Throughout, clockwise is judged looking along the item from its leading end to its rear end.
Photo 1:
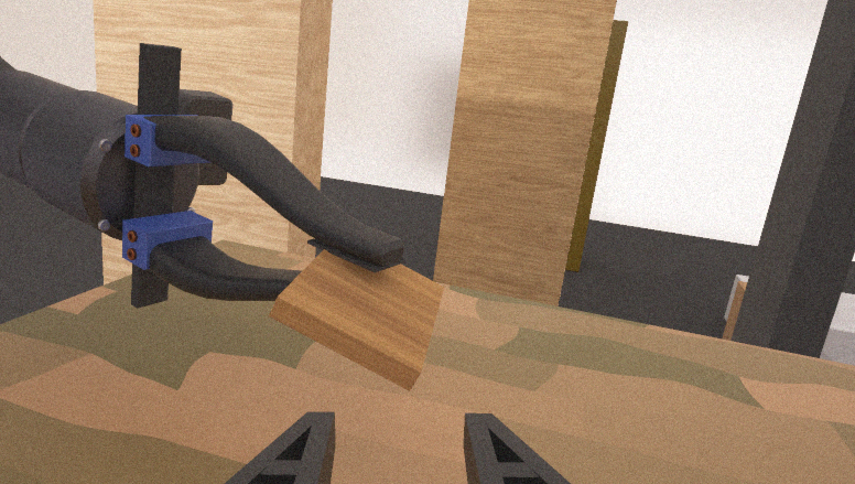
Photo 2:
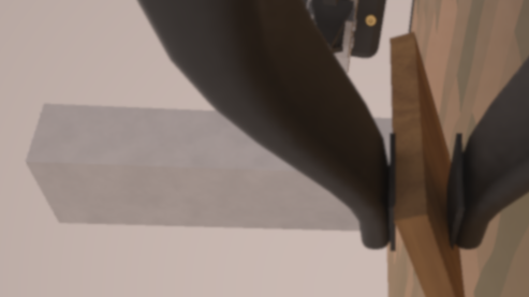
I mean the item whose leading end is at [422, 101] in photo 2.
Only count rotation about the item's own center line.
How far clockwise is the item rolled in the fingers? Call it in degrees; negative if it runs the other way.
16
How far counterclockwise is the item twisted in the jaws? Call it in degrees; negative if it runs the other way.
-16
